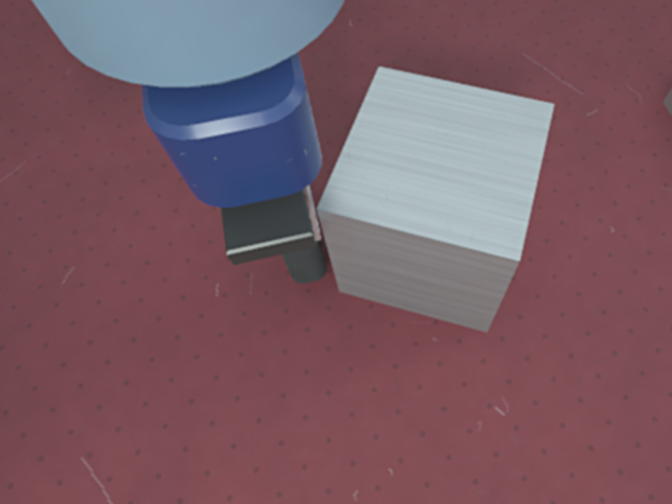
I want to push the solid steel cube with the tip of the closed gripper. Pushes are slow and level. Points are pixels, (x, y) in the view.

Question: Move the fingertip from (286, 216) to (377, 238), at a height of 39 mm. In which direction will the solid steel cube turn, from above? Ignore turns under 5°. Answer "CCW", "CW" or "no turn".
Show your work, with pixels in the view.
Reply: In the view, it goes mostly right.
The center of mass is at (436, 207). Projected to the push's height, it's at (437, 194).
The push's line passes below the center of mass.
Pushing right, below the center of mass, turns it counterclockwise.
Answer: CCW
